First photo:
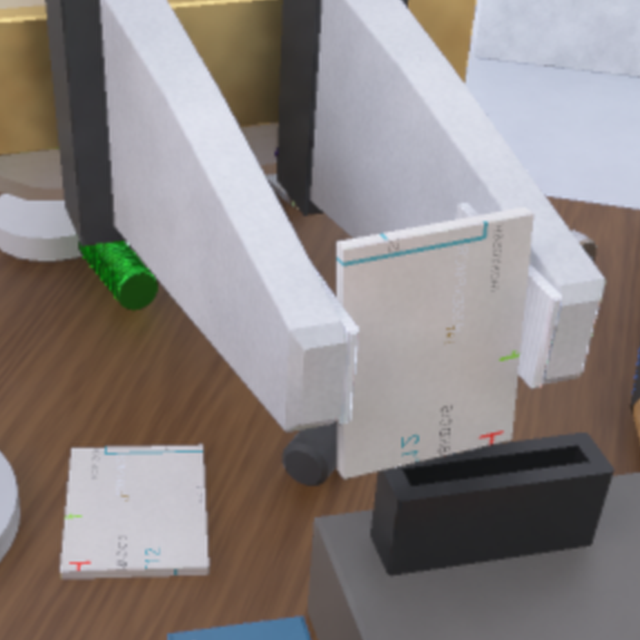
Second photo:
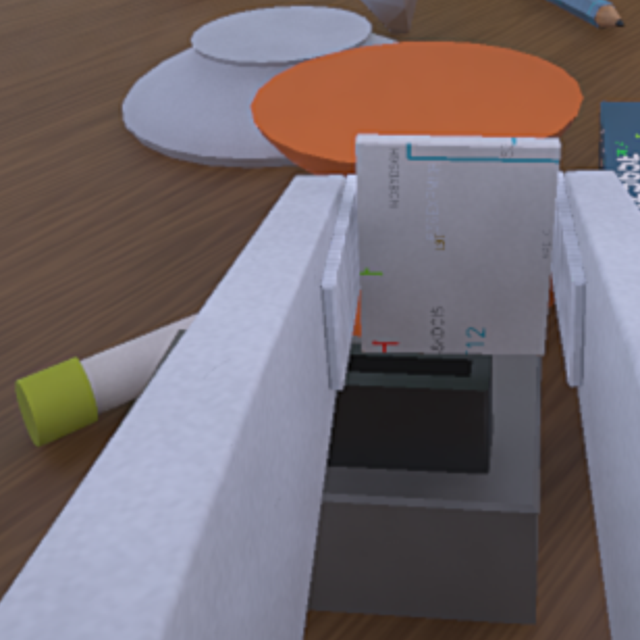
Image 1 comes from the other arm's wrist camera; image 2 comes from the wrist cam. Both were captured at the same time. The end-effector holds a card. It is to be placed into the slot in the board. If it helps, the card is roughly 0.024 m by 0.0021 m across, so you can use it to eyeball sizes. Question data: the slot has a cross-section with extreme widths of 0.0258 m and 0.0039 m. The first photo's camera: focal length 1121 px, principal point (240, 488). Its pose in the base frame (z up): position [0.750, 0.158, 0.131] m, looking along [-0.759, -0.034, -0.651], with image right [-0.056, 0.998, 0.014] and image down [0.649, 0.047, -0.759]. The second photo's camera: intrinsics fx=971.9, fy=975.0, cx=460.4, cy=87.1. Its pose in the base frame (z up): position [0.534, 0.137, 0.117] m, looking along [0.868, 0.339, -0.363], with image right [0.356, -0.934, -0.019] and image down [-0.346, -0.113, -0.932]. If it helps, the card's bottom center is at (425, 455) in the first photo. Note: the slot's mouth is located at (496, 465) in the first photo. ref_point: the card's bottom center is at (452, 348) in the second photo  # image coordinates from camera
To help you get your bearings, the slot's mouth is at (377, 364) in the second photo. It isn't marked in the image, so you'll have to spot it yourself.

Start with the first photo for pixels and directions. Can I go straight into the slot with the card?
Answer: Not yet. Swing the card's top 5° to the right and 4° toward the viewer, pivoting on its bottom. Turn it 5° clockwise, as seen from its top. Shift the card 9.4 mm to the right and 4.6 mm away from the viewer. Then push it straight in.
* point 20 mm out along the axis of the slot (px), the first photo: (522, 340)
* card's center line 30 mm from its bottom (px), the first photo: (435, 242)
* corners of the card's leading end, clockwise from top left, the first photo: (338, 471), (503, 432), (511, 440), (344, 479)
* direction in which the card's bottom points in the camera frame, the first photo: [0.06, 0.81, 0.58]
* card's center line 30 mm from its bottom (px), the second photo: (457, 154)
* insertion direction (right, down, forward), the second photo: [0.02, 0.93, 0.36]
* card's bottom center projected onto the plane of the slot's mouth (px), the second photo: (453, 368)
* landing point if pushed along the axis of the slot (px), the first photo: (422, 474)
